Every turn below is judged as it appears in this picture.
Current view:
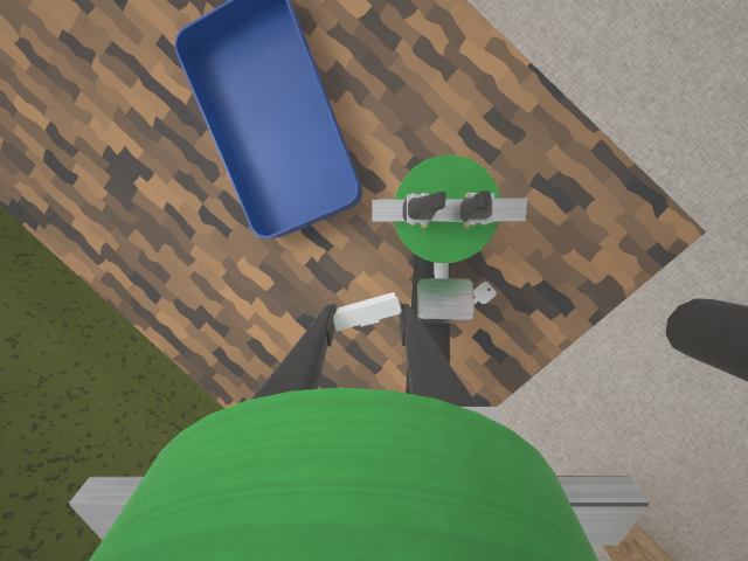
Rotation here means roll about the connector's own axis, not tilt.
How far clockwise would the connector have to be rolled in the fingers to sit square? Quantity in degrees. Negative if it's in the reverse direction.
15.2
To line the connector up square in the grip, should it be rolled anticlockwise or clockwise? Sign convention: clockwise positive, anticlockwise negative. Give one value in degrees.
15.2
